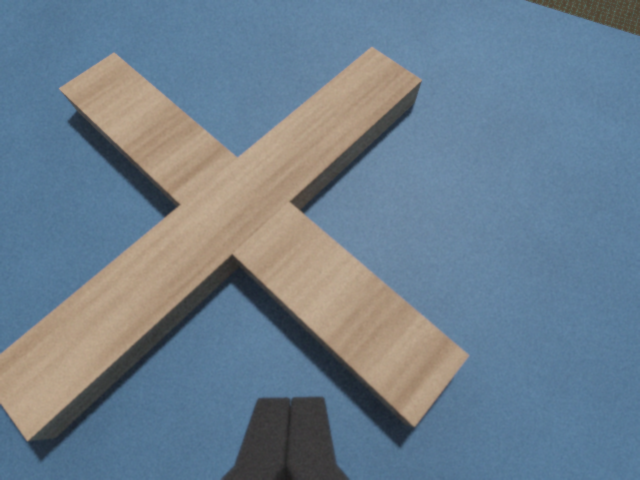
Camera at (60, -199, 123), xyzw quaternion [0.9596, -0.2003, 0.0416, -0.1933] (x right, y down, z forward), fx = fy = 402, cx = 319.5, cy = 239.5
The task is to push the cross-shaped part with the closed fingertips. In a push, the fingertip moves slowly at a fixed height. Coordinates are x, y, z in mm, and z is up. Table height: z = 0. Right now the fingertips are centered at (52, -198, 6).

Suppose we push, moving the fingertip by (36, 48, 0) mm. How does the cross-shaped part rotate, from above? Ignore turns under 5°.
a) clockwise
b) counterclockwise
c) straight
b

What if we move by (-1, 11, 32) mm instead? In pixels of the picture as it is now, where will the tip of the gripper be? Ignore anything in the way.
(259, 367)

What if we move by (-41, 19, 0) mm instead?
(123, 413)
